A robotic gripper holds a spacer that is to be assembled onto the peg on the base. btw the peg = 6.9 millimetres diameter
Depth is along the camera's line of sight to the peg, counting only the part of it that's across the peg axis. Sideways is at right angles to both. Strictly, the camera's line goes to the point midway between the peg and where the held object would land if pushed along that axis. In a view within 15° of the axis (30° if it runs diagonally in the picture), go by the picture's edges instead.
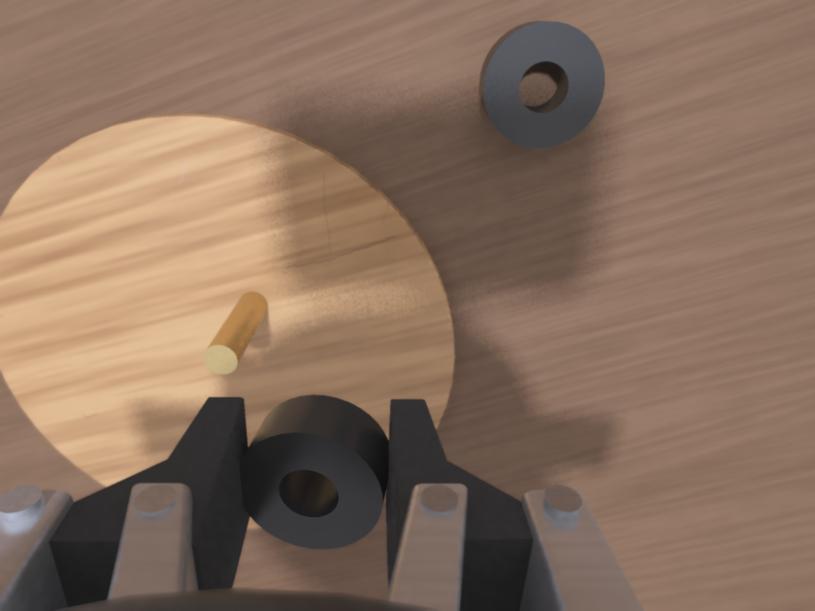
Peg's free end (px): [220, 359]
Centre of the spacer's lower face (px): [324, 451]
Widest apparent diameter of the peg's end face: 35 px
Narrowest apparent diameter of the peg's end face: 28 px
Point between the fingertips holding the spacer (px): [318, 454]
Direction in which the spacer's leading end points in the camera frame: [0.12, -0.42, 0.90]
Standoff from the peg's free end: 22.9 mm
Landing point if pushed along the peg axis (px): [341, 377]
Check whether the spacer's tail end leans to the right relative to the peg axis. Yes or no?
No
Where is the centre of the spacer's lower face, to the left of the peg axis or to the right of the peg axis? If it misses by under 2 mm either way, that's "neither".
Right
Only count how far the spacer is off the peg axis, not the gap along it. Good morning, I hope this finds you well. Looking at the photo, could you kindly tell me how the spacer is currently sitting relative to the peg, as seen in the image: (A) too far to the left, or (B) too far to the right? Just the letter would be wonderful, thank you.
B
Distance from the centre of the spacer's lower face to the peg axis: 24.6 mm
